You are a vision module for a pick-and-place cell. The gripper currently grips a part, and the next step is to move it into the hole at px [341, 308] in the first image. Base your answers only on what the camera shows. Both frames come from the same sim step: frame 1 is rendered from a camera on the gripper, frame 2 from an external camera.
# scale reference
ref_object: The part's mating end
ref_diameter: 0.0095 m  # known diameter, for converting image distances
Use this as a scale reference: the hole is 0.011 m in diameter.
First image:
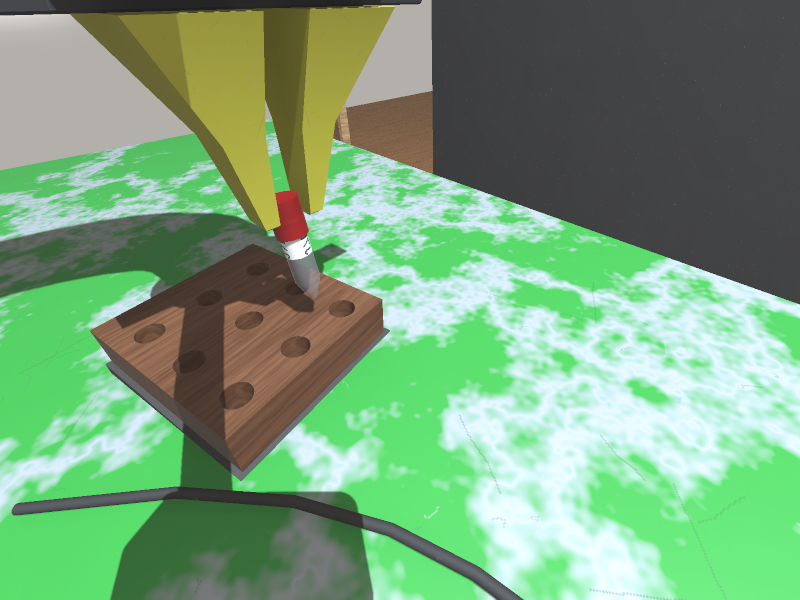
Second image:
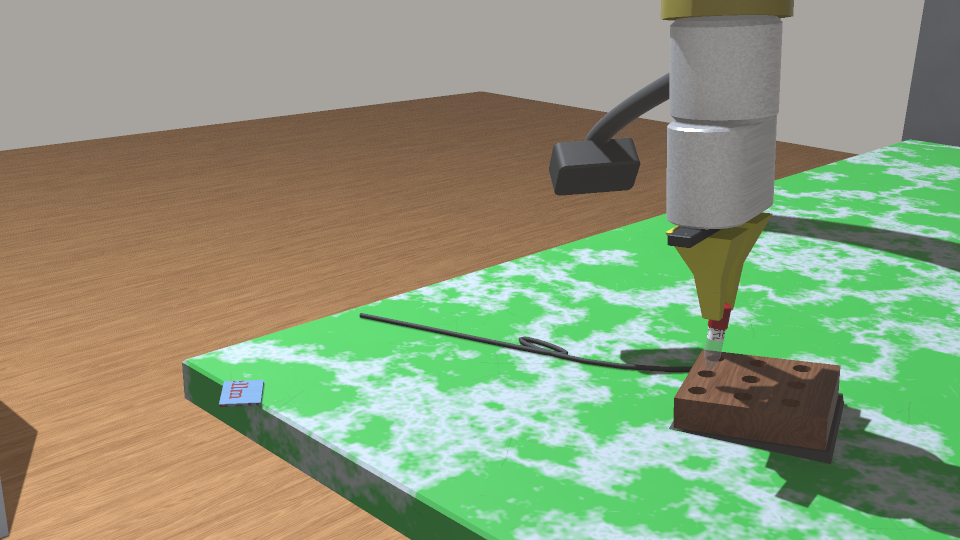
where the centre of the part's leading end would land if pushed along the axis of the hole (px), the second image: (708, 385)
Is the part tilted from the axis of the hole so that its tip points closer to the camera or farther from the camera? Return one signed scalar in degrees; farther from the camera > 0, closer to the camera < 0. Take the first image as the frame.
-5
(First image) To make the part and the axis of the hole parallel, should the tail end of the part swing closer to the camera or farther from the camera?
closer
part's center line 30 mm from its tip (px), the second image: (718, 321)
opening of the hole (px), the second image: (697, 390)
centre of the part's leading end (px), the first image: (313, 296)
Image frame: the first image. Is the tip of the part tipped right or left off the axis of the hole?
right
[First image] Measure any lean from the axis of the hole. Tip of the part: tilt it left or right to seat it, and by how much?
Left by 7°
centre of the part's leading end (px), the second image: (709, 369)
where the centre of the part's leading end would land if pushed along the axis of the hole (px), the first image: (317, 316)
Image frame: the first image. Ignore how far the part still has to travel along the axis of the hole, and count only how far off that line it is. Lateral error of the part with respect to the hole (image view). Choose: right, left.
Left
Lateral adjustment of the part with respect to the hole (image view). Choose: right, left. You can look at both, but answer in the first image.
Right
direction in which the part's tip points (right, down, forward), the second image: [-0.10, 0.94, 0.31]
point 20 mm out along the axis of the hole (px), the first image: (336, 268)
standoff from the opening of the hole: 10.3 mm
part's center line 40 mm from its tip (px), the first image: (280, 197)
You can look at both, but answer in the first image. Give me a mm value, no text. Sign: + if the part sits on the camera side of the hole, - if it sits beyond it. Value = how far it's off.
2.8
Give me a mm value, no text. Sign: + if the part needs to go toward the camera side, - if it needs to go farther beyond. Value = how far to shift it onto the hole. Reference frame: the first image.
-2.8
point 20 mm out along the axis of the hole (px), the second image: (698, 358)
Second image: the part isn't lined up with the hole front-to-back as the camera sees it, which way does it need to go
forward, toward the camera
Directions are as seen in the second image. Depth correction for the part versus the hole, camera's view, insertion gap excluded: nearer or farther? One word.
nearer
